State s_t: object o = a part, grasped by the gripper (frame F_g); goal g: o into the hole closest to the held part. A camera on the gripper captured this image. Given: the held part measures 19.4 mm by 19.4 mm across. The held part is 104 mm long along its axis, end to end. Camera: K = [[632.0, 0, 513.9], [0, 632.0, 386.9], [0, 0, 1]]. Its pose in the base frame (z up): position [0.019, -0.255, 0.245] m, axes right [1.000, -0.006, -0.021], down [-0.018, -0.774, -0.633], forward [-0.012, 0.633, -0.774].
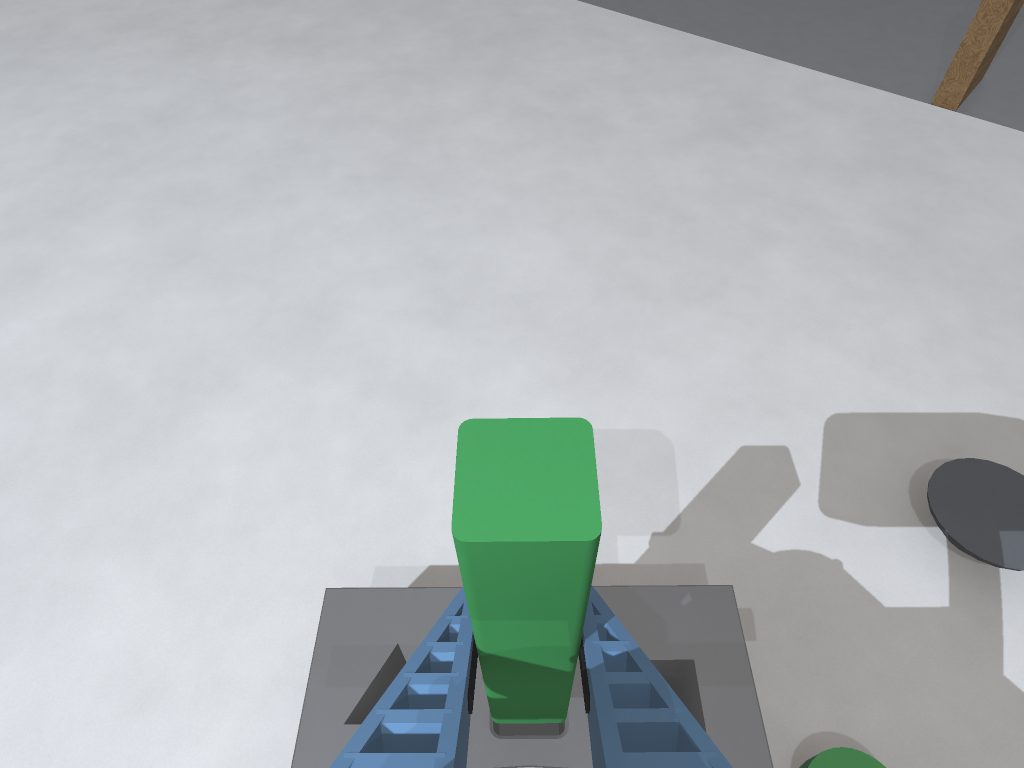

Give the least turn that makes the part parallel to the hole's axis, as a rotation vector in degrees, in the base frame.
[0, 0, 0]

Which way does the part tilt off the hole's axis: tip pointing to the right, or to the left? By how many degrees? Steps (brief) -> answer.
Tip at [528, 682]
50 mm back along its center line: [527, 615]
If it were straight, that would be at [527, 615]
The difference has a component of 0.0 px to the left
At about 4.94 px/mm, that's 0.0 / 4.94 = 0.0 mm
Its rear end leans asin(0.0 / 50) = 0° that way
Answer: 0°

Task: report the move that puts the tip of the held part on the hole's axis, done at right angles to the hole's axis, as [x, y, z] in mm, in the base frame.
[0.0, 1.1, 0.0]

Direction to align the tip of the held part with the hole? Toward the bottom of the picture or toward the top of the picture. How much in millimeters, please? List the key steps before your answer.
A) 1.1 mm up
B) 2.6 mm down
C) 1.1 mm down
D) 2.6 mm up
Tip at [528, 682], hole at [528, 695]
Gap along the axis ≈ 18.2 mm
Pushed straight in, it lands at [528, 699]
Its miss has a component of 4.3 px toward the bottom of the picture
Scale that way ≈ 3.79 px/mm
Offset = 4.3 / 3.79 = 1.1 mm
Answer: A

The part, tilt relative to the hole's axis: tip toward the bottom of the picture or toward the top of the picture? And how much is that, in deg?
0°
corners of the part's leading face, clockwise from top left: [492, 644], [563, 644], [567, 723], [490, 723]
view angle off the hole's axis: 13°
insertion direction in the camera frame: [0.02, 0.63, 0.77]
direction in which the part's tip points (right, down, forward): [0.02, 0.63, 0.77]
